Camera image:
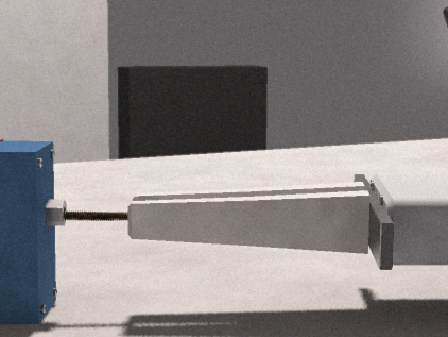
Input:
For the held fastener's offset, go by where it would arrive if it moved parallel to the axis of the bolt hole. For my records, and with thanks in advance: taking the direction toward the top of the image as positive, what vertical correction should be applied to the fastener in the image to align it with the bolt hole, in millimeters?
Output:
+1.5 mm
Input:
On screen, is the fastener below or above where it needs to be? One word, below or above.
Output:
below
